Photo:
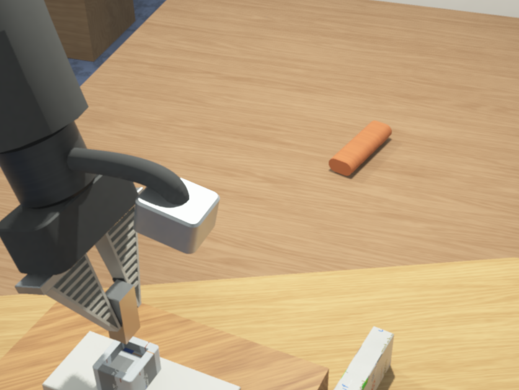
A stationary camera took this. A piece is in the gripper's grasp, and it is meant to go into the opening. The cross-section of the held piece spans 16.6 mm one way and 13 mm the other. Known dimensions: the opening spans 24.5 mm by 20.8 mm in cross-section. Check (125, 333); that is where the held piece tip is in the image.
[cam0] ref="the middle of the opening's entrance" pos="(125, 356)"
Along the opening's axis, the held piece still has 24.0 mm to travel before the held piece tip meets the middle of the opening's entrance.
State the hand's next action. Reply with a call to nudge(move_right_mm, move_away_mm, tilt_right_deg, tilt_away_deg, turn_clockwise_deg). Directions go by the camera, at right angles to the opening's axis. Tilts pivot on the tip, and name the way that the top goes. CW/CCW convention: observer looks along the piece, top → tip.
nudge(-2.2, 2.1, 0, 0, 0)
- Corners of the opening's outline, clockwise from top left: (123, 339), (148, 348), (128, 374), (102, 364)
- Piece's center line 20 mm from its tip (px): (121, 311)
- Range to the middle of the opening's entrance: 57.0 cm
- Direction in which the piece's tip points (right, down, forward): [-0.01, 0.80, 0.61]
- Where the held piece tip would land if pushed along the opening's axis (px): (129, 357)
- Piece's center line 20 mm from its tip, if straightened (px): (121, 311)
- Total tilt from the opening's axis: 0 deg
